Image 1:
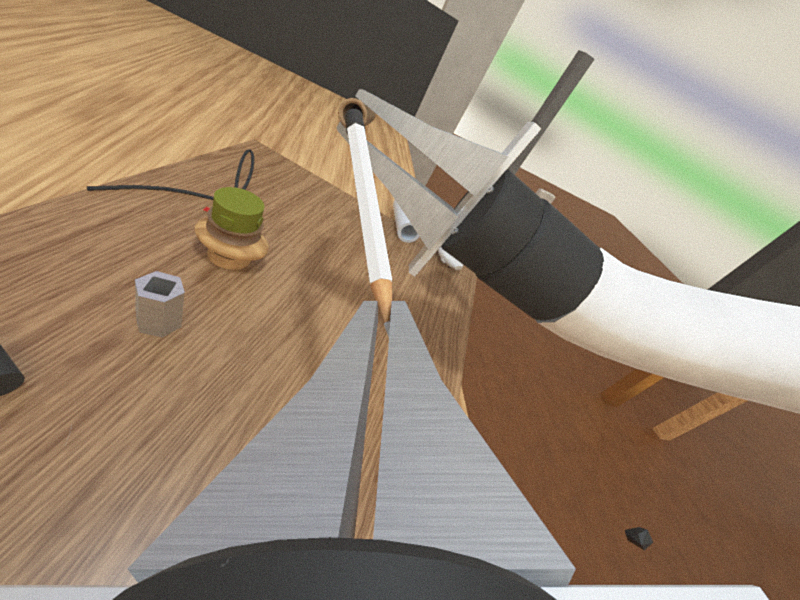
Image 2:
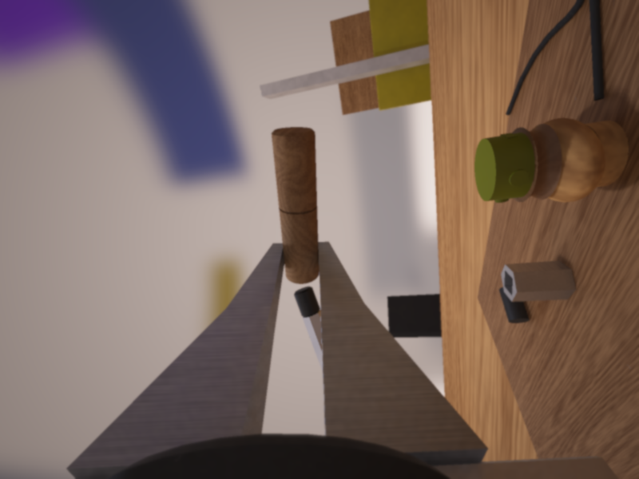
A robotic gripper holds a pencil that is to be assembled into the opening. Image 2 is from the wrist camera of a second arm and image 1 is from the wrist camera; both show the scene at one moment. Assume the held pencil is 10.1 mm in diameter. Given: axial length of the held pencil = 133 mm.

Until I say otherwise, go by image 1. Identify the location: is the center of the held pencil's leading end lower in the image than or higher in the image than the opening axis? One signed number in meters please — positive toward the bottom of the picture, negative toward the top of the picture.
0.0006

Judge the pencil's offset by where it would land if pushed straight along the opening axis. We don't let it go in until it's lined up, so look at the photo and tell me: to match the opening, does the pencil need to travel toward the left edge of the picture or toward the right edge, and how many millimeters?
Toward the left edge, 1.5 mm

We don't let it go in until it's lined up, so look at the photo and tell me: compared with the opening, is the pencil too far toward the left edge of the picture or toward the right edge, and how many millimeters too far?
Toward the right edge, 1.5 mm

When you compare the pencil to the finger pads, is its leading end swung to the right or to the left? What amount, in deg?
10° left

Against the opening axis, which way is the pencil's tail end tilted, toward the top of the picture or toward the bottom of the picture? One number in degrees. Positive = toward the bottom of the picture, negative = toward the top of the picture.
32

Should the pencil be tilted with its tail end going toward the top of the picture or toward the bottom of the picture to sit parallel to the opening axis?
up

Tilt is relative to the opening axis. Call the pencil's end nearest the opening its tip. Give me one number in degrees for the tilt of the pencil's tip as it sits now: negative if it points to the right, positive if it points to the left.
+10°

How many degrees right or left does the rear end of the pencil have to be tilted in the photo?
10° left.
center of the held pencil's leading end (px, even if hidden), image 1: (353, 116)
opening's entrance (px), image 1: (352, 114)
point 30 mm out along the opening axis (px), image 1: (344, 116)
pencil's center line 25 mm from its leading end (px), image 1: (358, 146)
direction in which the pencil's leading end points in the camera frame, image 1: [-0.17, -0.86, 0.47]
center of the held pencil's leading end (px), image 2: (302, 289)
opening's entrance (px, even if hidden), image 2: (302, 274)
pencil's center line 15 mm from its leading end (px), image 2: (312, 316)
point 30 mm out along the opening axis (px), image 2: (305, 317)
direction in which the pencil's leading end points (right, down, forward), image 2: [-0.35, -0.94, -0.02]
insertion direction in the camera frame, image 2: [-0.02, -0.87, -0.49]
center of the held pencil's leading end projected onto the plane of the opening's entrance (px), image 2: (301, 276)
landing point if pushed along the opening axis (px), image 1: (355, 116)

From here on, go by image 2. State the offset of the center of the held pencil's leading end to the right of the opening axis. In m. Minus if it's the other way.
-0.0005

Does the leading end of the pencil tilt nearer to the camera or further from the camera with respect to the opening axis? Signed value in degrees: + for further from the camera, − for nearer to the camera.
30

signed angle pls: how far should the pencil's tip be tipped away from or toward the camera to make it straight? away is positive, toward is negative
-30°
